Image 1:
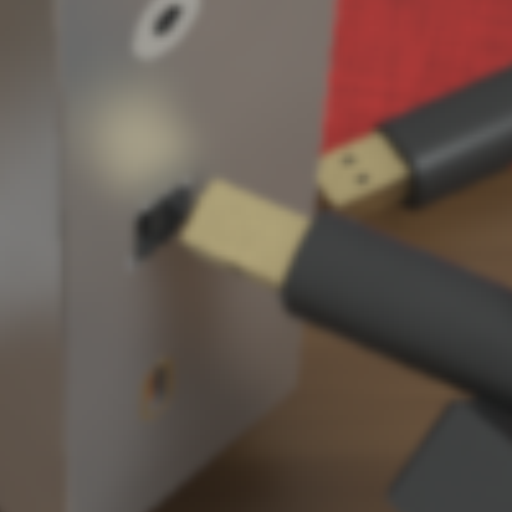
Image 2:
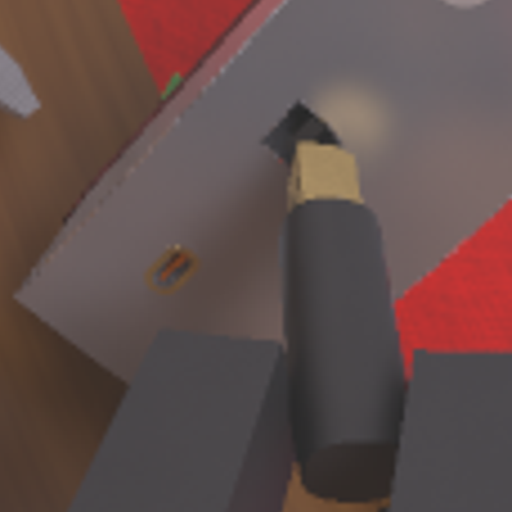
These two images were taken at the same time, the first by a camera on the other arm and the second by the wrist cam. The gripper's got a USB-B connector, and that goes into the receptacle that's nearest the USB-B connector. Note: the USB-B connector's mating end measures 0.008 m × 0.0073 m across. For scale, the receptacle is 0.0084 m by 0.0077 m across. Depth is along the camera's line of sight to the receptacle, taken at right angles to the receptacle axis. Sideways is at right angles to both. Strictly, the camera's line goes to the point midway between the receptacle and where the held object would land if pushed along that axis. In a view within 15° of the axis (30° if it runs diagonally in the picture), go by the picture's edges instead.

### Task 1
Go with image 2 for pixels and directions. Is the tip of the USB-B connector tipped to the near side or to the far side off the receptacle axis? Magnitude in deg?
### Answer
Near side, 5.7 degrees

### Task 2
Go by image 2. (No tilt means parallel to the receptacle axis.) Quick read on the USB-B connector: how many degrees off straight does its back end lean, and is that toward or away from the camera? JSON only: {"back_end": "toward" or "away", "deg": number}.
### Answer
{"back_end": "away", "deg": 5.7}

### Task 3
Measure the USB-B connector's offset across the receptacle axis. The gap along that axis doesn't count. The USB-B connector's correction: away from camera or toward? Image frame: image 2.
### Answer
Toward the camera.

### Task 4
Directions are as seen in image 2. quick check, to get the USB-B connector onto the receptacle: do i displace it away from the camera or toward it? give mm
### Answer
toward the camera, 1.3 mm

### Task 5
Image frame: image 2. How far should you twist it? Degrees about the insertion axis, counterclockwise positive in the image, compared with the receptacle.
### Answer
-26.3

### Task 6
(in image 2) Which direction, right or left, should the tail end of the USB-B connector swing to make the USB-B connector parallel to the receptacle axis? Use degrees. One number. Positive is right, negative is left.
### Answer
-16.5
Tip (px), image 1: (201, 215)
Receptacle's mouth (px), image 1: (161, 221)
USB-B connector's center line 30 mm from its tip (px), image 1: (463, 330)
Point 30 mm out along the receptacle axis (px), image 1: (372, 397)
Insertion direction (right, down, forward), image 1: [-0.71, -0.57, 0.41]
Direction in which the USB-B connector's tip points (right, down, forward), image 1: [-0.89, -0.38, 0.26]
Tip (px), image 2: (321, 167)
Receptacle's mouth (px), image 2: (303, 140)
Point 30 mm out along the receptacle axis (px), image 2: (246, 278)
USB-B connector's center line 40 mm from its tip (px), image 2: (352, 425)
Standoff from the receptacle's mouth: 0.0023 m
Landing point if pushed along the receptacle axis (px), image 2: (324, 158)
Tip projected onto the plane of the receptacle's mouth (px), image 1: (186, 202)

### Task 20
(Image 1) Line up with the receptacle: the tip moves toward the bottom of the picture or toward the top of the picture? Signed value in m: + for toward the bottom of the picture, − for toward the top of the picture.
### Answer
0.0032

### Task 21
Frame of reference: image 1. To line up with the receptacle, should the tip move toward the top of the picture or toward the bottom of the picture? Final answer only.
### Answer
Down
